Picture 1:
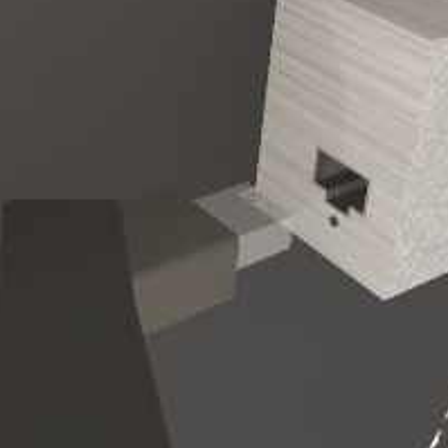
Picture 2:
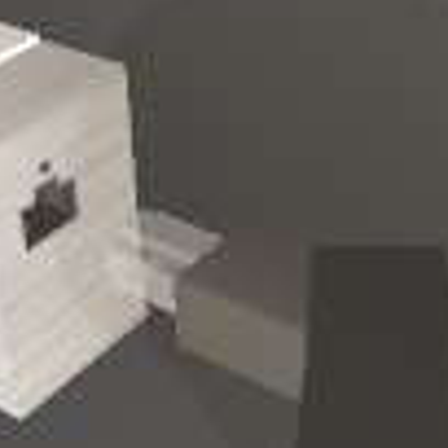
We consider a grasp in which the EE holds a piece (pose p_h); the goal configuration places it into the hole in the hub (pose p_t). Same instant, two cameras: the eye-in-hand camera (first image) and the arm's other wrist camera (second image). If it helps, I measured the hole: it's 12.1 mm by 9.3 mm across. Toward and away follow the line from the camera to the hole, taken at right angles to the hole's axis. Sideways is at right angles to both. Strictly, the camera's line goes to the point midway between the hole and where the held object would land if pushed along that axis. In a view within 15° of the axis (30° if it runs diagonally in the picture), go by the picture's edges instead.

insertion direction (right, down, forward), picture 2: [-0.86, -0.22, 0.45]
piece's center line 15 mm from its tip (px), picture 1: (200, 239)
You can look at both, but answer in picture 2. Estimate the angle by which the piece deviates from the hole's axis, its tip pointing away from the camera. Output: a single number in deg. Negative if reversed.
+1
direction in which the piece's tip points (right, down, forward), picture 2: [-0.85, -0.25, 0.47]
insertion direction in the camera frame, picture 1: [0.86, -0.20, 0.46]
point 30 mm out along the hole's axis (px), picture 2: (206, 275)
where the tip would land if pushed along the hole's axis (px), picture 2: (46, 211)
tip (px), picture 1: (268, 214)
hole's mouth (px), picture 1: (340, 181)
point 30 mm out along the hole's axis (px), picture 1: (206, 230)
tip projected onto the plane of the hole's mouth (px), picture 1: (342, 186)
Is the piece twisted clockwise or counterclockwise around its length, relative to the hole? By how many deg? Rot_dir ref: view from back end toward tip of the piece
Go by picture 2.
0 degrees
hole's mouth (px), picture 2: (50, 214)
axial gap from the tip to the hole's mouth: 17.1 mm
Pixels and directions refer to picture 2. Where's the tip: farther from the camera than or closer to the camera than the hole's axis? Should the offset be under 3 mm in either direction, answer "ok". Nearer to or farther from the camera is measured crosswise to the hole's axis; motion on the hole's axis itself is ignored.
ok
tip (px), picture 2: (132, 246)
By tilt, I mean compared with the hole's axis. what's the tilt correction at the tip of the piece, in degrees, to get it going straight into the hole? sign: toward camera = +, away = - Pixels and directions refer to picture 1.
+2°
